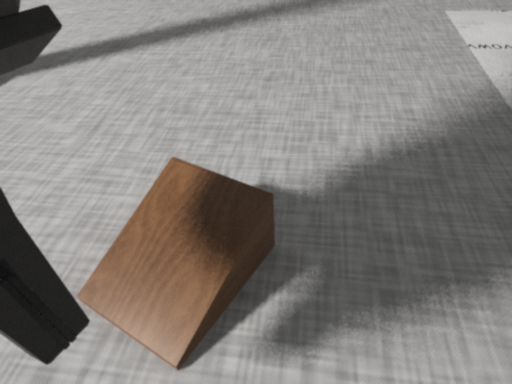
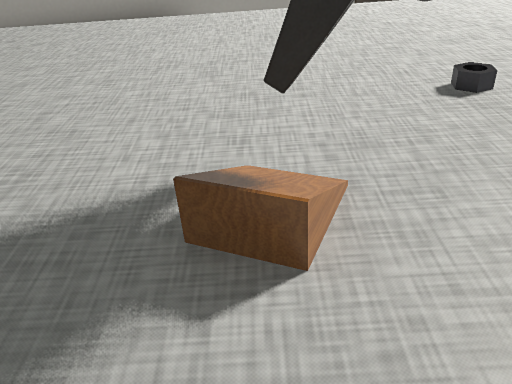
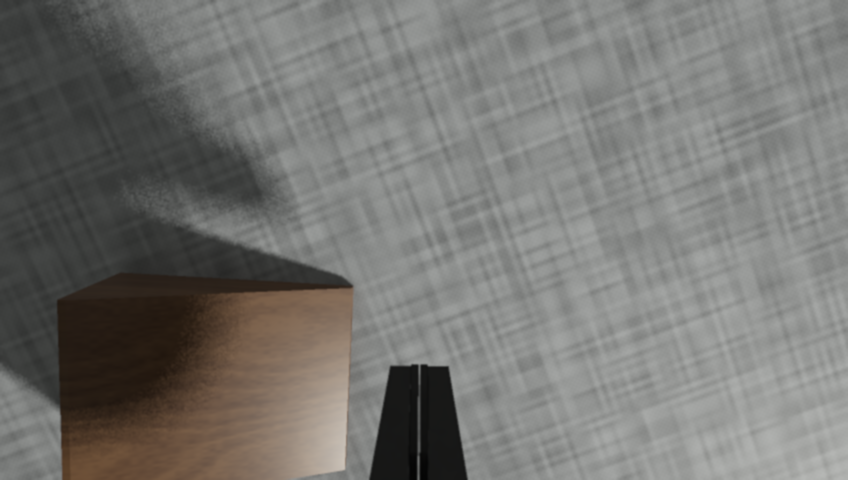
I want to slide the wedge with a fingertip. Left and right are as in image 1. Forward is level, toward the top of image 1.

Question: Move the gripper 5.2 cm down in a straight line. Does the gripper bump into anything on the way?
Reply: Yes
